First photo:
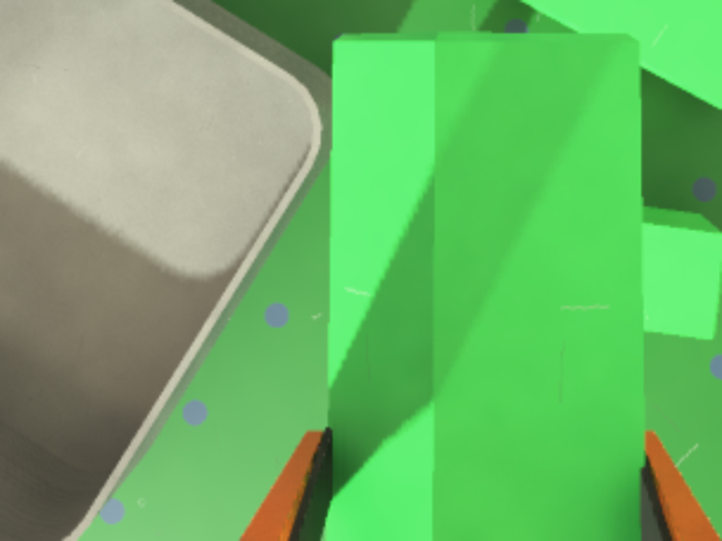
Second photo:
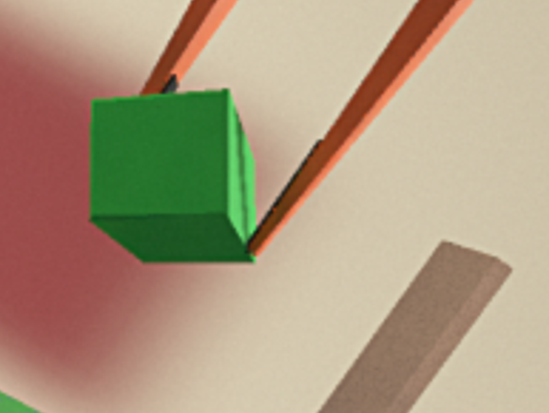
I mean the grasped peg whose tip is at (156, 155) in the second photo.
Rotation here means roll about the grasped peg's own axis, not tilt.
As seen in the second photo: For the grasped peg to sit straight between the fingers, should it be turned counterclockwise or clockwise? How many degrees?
31° clockwise
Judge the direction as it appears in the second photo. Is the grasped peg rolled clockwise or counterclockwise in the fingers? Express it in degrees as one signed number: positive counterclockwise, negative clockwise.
+31
